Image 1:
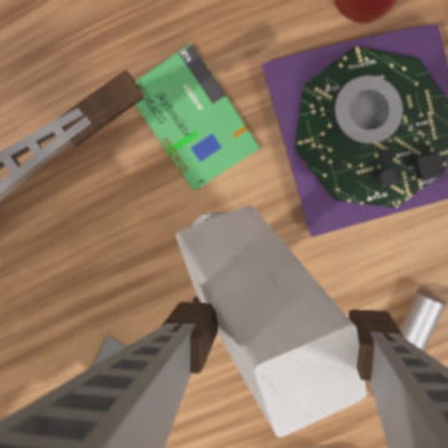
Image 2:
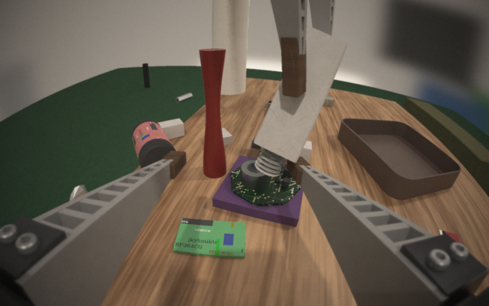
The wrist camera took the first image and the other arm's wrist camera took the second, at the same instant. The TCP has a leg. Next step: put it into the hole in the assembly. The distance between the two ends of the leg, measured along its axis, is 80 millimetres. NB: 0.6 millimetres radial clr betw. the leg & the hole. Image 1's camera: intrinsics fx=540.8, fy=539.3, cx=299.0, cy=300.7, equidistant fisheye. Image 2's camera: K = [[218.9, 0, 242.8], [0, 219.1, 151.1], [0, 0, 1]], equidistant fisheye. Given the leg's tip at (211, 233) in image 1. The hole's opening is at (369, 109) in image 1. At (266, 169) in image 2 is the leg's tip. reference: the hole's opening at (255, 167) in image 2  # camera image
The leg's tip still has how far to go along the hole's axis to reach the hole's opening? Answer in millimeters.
51.8 mm

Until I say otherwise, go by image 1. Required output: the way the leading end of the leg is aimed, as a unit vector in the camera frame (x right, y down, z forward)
[-0.40, -0.49, 0.78]

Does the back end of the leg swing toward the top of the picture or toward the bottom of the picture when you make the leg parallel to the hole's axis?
Up

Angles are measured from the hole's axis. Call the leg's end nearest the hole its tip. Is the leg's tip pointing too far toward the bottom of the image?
No

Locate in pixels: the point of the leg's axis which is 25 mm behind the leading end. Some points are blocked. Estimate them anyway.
(234, 267)

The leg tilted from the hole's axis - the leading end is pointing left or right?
Left

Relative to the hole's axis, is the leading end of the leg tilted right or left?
Left

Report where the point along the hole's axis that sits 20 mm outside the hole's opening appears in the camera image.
(381, 109)

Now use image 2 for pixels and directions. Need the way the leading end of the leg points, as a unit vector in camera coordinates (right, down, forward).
[-0.36, 0.86, 0.35]

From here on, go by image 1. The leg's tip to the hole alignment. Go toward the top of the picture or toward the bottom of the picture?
Up

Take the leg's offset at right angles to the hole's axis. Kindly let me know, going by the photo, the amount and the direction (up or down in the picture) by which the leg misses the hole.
Down, 40.2 mm

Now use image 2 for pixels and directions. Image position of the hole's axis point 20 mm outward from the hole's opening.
(257, 150)

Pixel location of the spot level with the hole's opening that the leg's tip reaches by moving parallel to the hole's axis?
(259, 226)

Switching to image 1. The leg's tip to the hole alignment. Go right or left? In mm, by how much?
62.8 mm right

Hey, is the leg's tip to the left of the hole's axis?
Yes

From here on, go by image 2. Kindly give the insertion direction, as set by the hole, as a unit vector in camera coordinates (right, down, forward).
[-0.04, 0.85, 0.52]

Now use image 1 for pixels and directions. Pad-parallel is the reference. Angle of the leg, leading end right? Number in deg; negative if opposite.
-23

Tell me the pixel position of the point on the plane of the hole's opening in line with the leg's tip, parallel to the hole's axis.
(219, 206)

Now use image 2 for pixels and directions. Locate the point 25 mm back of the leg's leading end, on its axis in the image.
(284, 131)
